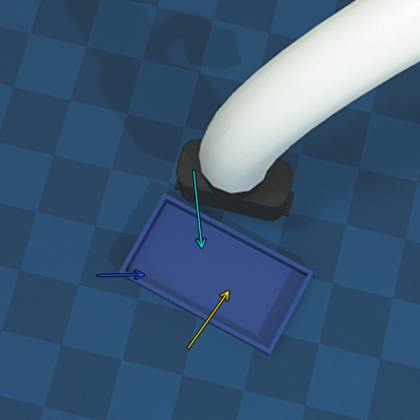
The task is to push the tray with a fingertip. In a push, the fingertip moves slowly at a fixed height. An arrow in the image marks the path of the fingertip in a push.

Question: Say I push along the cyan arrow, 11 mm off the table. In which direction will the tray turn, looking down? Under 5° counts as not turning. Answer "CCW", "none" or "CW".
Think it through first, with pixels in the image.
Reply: The push goes from (193, 170) to (201, 247).
In the image, it goes mostly down.
The center of mass is at (216, 274).
The push's line passes left of the center of mass.
Pushing down, left of the center of mass, turns it counterclockwise.
Answer: CCW
